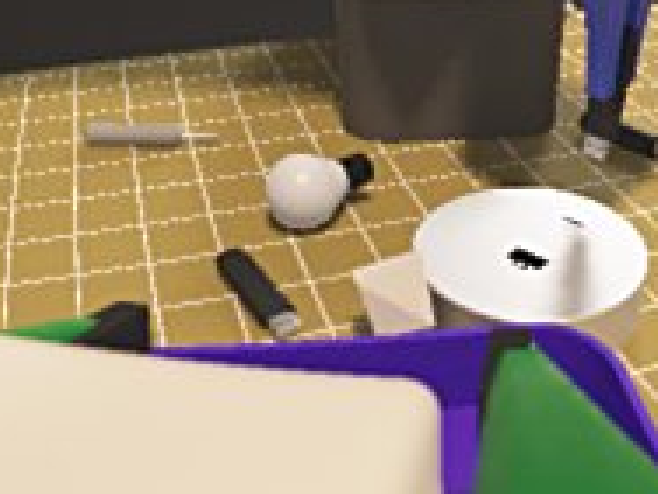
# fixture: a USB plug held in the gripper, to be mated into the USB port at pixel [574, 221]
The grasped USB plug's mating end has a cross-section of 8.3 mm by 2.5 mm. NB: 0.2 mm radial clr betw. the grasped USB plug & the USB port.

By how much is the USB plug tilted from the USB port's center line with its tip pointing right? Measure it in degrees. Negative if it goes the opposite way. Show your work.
Tip at [593, 155]
30 mm back along its center line: [614, 67]
If it were straight, that would be at [603, 70]
The difference has a component of 11.7 px right
At about 3.19 px/mm, that's 11.7 / 3.19 = 3.7 mm
Its rear end leans asin(3.7 / 30) = 7° that way, so its tip points left
Answer: -7
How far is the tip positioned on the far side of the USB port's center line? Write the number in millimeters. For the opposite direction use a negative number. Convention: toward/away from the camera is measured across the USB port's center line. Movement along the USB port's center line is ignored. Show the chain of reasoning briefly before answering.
Tip at [593, 155], USB port at [574, 221]
Gap along the axis ≈ 12.9 mm
Pushed straight in, it lands at [589, 189]
Its miss has a component of 33.7 px farther from the camera
Scale that way ≈ 1.6 px/mm
Offset = 33.7 / 1.6 = 21.1 mm
Answer: 21.1
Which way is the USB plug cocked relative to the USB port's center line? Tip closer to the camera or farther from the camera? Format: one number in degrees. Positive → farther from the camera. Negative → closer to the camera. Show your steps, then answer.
If it were straight, the USB plug would be seen about 62° from end-on
It's seen about 71° from end-on
Its rear end leans 71 - 62 = 9° farther from the camera, so its tip points closer to the camera
Answer: -9
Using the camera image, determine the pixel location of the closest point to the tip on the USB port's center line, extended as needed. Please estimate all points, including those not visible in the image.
[577, 185]
